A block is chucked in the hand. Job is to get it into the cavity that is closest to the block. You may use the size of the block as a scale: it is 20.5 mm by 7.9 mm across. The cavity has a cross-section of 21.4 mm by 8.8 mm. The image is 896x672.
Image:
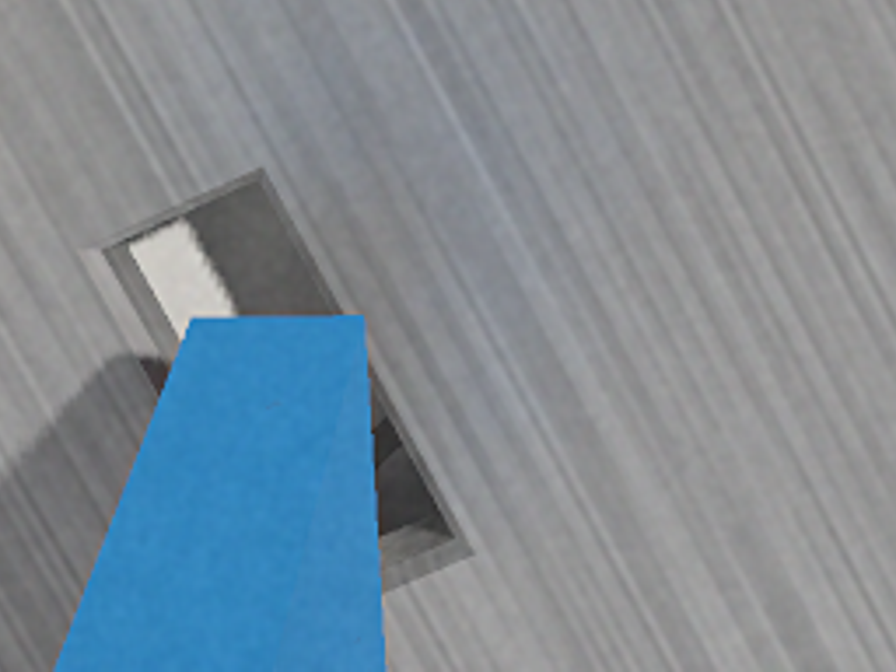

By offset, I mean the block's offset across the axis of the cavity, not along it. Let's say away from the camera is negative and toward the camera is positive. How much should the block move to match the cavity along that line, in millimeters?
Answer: +0.7 mm

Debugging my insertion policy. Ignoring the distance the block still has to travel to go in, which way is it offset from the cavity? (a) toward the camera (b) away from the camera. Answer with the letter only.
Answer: b

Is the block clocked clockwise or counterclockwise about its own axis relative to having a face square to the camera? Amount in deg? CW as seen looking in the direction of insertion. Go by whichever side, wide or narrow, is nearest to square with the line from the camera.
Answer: Counterclockwise, 17°

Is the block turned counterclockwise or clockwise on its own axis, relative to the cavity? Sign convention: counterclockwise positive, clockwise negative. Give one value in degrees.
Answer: -24

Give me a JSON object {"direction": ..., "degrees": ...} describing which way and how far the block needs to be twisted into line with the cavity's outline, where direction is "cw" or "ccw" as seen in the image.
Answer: {"direction": "ccw", "degrees": 24}

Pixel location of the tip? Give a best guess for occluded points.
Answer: [293, 513]

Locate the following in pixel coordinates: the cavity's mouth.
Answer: [278, 403]

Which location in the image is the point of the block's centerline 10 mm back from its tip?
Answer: [258, 642]

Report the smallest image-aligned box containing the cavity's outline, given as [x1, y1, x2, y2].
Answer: [97, 185, 454, 613]

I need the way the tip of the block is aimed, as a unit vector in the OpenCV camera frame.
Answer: [0.08, -0.23, 0.97]

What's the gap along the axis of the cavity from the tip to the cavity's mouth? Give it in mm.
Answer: 8.0 mm
